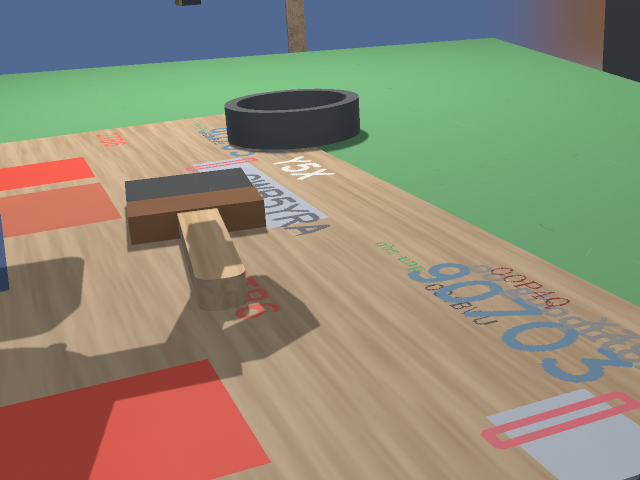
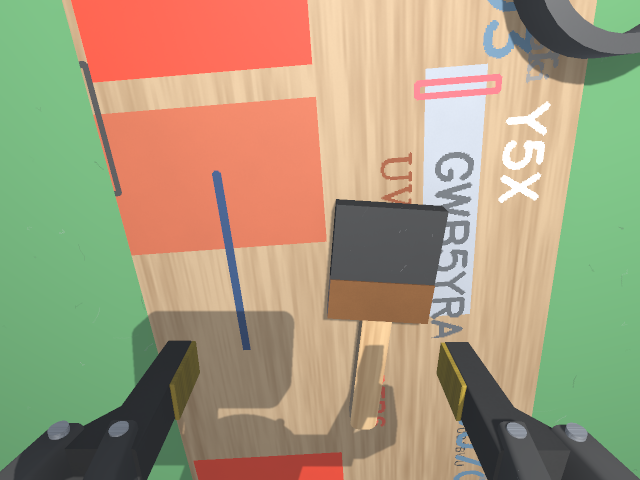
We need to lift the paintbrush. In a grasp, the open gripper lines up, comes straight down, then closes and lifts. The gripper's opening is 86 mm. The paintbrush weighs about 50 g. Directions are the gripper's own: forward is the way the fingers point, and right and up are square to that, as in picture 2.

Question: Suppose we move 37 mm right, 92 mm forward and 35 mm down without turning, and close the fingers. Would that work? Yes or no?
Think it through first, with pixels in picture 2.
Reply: Open fingertips: [308, 307] and [448, 308]
Their height above the table: 7 mm
Way in: clear.
The fingers overlap it by 6 mm from their tips.
Width at the pads: 61 mm
Once gripped, the pads press on it head-on.
Weight: about 50 g
Center of mass: [377, 301], 6 mm horizontally from the middle of where it's gripped
The pads can hold that.
Answer: Yes
